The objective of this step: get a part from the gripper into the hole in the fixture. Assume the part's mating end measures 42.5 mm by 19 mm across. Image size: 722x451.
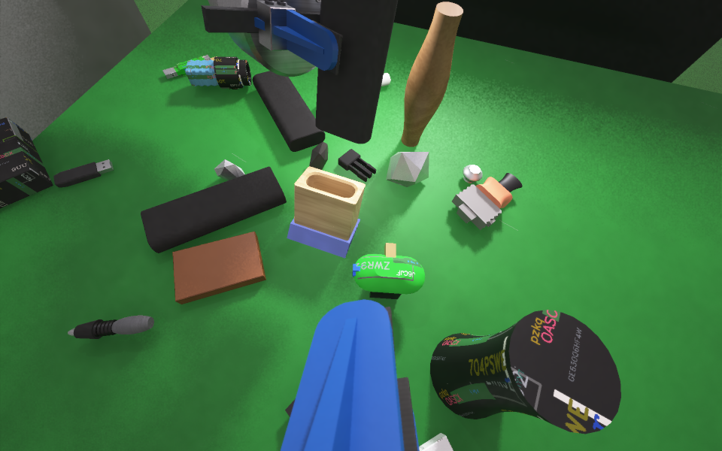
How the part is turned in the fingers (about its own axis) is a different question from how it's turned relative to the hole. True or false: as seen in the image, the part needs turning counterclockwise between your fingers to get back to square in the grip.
False
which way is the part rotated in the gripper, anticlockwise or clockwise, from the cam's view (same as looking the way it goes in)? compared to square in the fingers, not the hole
anticlockwise
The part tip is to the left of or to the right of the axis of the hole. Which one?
Right
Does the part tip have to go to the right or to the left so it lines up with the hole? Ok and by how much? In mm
Left, 4 mm
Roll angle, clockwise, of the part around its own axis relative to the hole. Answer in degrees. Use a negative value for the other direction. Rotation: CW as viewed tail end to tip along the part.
8
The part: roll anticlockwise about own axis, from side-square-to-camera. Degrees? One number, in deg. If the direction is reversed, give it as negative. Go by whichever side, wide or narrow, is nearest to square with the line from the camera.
-23
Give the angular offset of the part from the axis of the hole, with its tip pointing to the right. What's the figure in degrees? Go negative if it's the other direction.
1
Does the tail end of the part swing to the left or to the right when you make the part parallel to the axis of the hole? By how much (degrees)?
Right, 1 degree
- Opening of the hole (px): [331, 184]
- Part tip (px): [343, 131]
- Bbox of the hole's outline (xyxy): [306, 173, 355, 196]
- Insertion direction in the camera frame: [-0.17, 0.70, 0.70]
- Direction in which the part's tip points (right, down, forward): [-0.15, 0.69, 0.71]
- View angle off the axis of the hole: 53 degrees
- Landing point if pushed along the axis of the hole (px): [335, 185]
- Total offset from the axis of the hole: 4 mm
